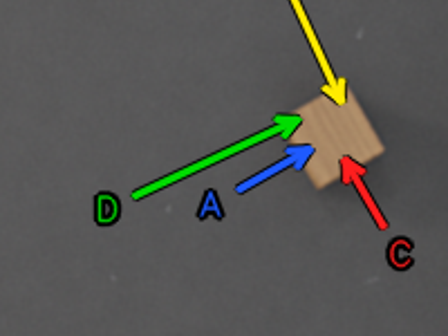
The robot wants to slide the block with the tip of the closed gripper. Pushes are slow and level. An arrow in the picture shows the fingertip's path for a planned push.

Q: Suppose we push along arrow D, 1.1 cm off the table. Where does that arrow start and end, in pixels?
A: From [135, 195] to [297, 119]

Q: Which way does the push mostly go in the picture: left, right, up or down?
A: right

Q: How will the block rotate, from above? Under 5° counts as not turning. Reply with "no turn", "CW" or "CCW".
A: CW
